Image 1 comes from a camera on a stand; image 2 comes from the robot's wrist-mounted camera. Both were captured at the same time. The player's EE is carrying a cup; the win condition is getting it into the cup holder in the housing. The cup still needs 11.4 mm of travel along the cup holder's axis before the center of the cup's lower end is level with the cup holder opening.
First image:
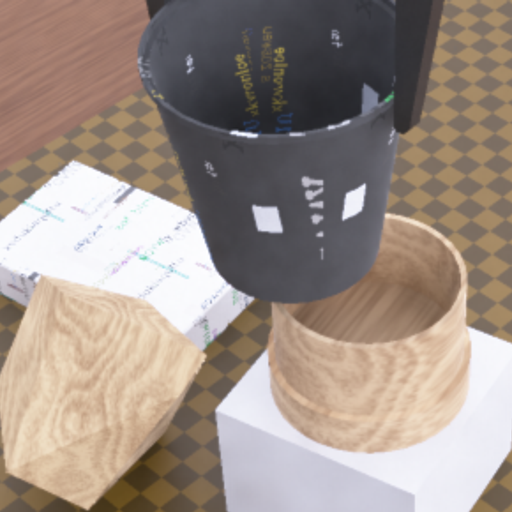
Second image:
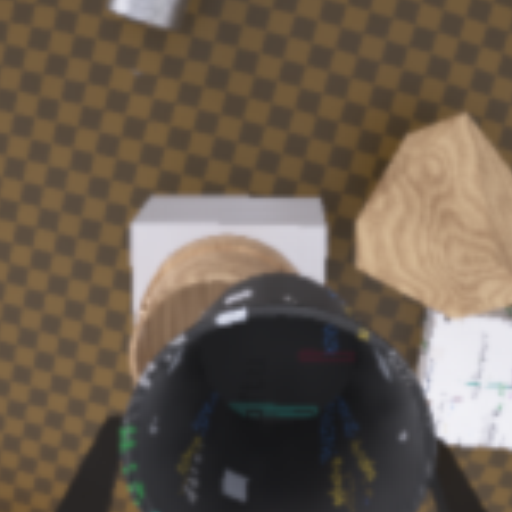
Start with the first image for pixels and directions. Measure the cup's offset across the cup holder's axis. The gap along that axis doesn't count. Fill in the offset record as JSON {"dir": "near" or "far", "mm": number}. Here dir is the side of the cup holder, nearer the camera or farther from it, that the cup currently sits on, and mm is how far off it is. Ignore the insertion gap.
{"dir": "far", "mm": 1.7}

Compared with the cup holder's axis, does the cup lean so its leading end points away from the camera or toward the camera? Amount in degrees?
1° away

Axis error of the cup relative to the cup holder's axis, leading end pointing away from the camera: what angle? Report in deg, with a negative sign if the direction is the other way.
1
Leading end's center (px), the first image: (294, 243)
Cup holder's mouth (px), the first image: (368, 277)
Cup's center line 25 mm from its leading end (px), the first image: (288, 169)
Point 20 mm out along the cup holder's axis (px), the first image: (367, 221)
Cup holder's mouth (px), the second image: (219, 361)
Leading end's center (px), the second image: (278, 350)
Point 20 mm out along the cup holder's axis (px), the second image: (213, 390)
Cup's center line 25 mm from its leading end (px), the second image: (278, 386)
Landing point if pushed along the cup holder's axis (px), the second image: (279, 335)
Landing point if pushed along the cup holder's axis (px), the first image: (296, 275)
